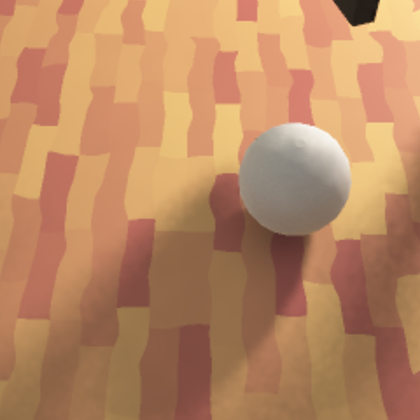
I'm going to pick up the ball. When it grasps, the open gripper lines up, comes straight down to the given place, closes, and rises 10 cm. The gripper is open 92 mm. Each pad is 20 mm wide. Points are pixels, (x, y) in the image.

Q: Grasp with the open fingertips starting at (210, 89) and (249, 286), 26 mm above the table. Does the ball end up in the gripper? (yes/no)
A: no
